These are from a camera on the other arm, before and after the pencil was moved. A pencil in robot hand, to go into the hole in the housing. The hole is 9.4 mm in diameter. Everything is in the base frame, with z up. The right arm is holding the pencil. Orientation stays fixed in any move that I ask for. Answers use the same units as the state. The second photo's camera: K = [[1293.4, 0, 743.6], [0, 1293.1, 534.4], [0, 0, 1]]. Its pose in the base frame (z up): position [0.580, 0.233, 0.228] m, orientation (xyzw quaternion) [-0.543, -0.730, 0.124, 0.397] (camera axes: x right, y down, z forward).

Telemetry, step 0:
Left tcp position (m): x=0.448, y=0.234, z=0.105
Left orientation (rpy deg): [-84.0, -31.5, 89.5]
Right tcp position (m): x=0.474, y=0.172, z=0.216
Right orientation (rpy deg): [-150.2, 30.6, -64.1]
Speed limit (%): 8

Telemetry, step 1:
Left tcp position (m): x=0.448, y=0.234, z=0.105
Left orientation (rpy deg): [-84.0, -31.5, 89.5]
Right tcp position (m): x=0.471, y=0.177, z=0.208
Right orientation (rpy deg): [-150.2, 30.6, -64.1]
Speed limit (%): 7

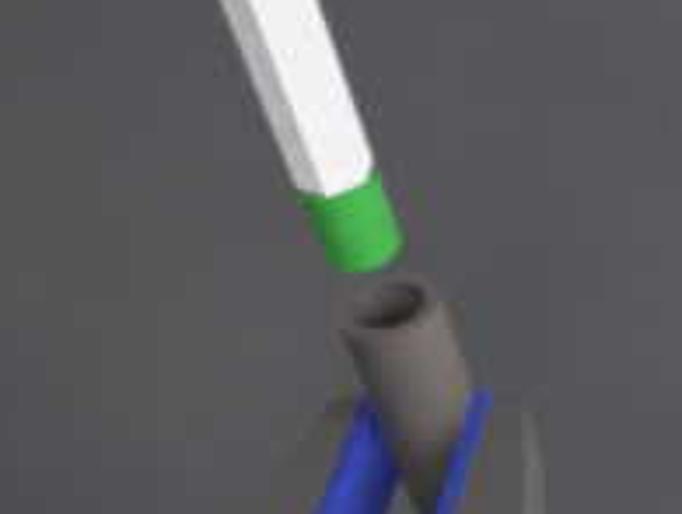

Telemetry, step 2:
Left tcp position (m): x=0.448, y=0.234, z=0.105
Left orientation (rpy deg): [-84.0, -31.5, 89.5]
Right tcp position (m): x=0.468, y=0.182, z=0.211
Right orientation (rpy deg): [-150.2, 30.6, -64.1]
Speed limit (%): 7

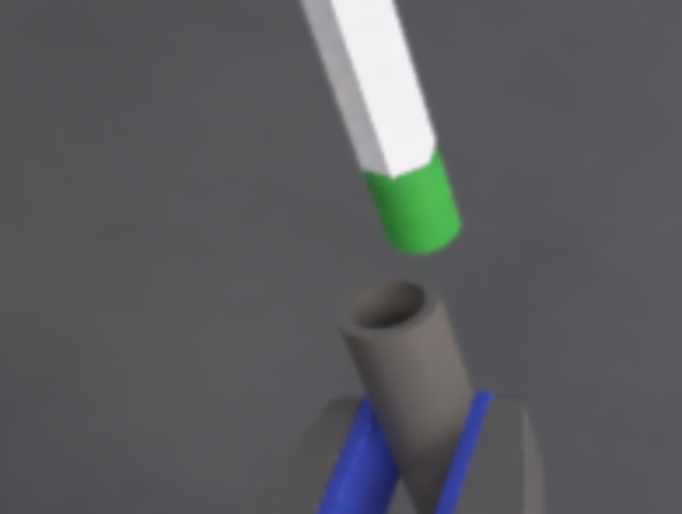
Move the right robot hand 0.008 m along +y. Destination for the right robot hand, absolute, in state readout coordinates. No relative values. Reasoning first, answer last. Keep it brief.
Now at x=0.468, y=0.182, z=0.211
Move by x=0.000, y=0.008, z=0.000
x: 0.468 + 0.000 = 0.468
y: 0.182 + 0.008 = 0.190
z: 0.211 + 0.000 = 0.211
Answer: x=0.468, y=0.190, z=0.211
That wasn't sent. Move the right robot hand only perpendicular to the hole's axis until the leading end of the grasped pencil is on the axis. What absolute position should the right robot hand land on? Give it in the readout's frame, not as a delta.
x=0.462, y=0.173, z=0.206
